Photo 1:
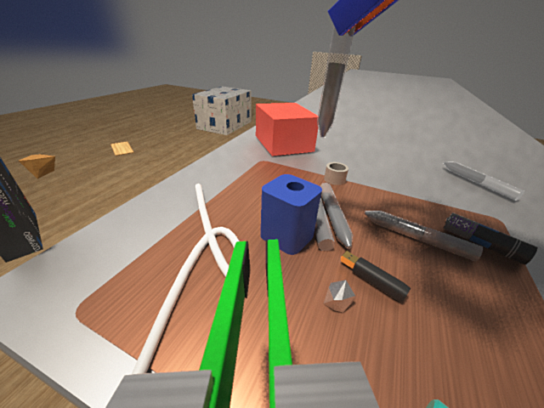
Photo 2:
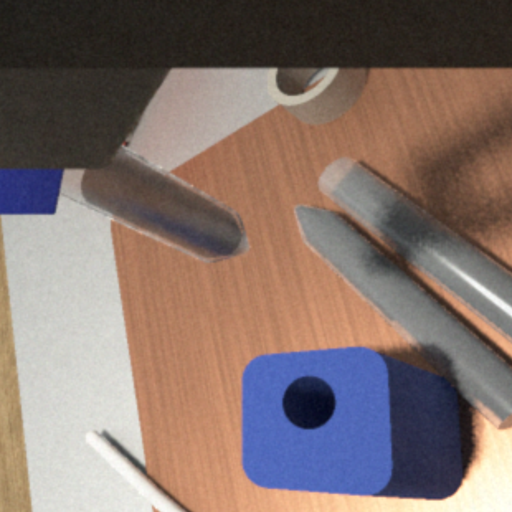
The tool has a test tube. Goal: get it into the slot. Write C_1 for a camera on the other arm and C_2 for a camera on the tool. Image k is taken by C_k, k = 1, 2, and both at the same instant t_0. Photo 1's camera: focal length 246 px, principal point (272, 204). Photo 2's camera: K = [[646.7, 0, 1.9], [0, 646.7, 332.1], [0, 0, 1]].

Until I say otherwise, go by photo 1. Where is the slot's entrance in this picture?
(295, 186)
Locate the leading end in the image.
(322, 137)
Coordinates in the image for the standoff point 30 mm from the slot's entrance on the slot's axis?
(299, 152)
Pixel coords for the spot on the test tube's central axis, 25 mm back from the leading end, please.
(328, 106)
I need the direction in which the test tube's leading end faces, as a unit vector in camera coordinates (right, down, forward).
[-0.07, 0.81, 0.58]
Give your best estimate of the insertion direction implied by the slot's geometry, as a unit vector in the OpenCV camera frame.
[-0.05, 0.82, 0.57]
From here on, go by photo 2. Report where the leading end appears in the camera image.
(243, 248)
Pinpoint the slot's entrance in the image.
(308, 402)
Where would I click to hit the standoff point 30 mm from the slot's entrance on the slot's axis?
(249, 388)
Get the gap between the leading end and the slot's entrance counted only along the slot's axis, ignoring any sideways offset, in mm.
32.9
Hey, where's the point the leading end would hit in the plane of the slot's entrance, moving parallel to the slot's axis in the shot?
(305, 278)
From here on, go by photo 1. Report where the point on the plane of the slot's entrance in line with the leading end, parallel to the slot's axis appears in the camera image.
(316, 171)
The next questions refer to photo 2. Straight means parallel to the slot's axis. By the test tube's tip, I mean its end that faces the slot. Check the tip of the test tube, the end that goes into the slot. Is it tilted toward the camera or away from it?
Away from it
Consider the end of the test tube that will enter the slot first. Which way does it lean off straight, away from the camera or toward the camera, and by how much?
Away from the camera, 2°
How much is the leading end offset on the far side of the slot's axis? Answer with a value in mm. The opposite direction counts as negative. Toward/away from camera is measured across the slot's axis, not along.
15.3
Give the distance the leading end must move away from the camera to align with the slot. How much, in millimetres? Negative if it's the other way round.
-15.3
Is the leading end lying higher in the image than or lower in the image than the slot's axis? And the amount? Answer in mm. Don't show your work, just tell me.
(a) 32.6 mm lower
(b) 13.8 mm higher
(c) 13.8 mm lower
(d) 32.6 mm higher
d
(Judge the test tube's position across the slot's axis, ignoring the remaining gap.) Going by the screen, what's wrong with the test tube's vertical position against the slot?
It's high
